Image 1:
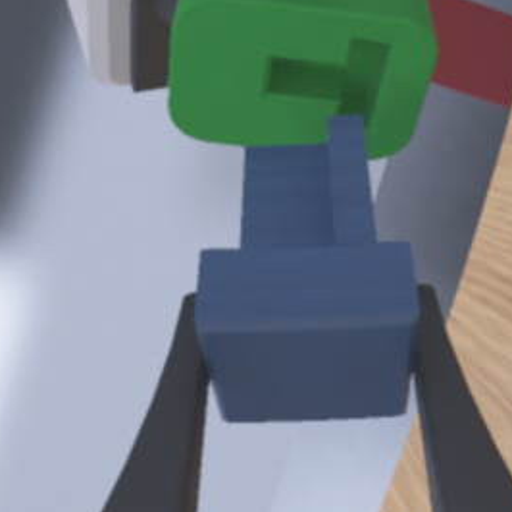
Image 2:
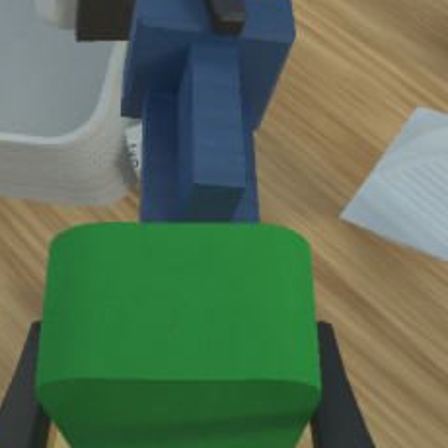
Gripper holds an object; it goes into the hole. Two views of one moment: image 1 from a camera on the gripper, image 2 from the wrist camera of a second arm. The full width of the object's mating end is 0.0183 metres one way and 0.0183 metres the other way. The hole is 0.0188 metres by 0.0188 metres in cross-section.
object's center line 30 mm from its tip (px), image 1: (309, 320)
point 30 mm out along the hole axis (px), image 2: (177, 139)
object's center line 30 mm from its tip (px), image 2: (203, 68)
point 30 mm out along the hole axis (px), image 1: (328, 223)
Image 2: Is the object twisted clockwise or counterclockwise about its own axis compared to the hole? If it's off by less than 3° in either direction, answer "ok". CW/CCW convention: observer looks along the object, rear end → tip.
counterclockwise
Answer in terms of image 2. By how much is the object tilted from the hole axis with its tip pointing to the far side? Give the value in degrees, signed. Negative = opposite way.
-1
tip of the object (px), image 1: (304, 160)
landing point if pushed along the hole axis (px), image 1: (305, 104)
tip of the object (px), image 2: (207, 218)
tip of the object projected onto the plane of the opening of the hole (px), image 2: (208, 302)
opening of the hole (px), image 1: (325, 85)
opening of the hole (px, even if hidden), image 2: (174, 310)
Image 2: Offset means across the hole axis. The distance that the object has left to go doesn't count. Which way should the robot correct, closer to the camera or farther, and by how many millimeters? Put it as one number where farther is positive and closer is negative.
+2.8 mm
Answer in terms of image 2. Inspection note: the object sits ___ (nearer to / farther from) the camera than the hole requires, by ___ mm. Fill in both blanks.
Nearer to, 2.8 mm
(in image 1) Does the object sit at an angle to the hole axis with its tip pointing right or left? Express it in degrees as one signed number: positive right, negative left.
-2
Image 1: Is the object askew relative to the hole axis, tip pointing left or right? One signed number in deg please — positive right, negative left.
-2
